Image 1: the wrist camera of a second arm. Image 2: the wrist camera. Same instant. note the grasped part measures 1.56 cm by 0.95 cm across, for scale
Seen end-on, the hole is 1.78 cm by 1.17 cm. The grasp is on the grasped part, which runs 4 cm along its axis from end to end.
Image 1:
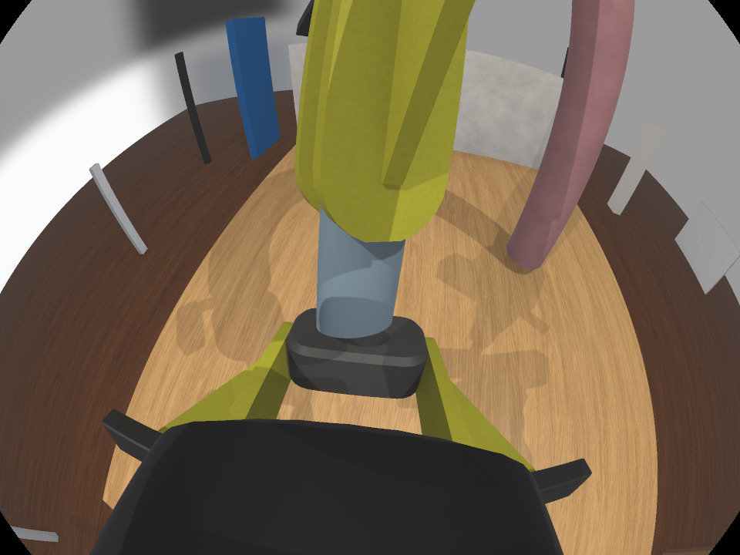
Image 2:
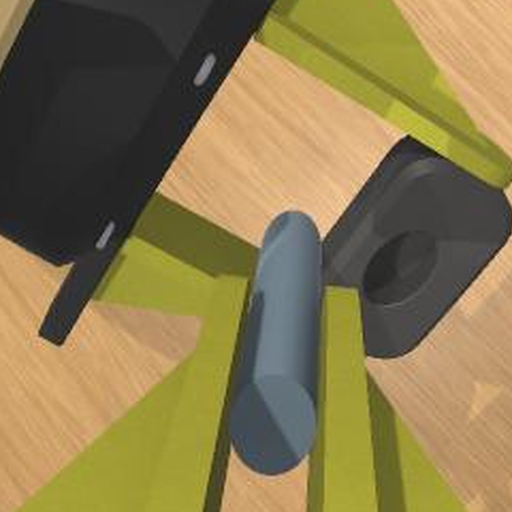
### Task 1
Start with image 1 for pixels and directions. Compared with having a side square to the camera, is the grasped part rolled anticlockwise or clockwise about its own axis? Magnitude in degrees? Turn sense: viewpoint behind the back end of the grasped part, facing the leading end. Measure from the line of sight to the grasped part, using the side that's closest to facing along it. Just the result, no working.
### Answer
anticlockwise, 26 degrees
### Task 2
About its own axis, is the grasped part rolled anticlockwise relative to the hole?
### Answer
yes
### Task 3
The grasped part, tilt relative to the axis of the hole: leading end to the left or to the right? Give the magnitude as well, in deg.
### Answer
0 degrees
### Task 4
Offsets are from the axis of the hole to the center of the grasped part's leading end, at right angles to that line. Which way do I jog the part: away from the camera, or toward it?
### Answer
away
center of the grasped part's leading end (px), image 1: [355, 322]
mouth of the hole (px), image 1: [361, 334]
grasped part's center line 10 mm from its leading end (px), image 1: [360, 275]
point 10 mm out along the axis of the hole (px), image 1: [364, 306]
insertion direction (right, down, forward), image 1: [-0.11, 0.91, 0.41]
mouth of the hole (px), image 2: [400, 269]
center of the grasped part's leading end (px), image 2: [291, 254]
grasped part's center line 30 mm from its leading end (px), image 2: [278, 375]
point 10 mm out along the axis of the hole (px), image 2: [404, 298]
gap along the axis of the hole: 20 mm
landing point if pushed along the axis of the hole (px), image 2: [296, 199]
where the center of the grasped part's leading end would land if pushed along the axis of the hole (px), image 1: [349, 391]
